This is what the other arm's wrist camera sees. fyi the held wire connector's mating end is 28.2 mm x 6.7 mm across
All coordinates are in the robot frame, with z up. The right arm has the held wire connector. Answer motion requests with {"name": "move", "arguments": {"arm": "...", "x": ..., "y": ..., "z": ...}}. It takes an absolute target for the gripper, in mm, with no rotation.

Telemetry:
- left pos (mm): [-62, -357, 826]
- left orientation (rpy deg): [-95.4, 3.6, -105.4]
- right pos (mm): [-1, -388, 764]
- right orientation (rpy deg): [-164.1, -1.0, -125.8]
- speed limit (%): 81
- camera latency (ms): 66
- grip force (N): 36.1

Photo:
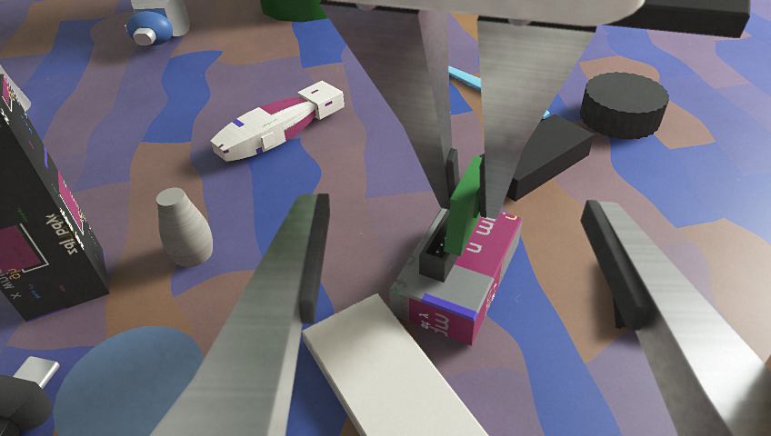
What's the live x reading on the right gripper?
-1 mm
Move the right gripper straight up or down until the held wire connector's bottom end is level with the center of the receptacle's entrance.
{"name": "move", "arguments": {"arm": "right", "x": -1, "y": -388, "z": 761}}
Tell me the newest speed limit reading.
81%
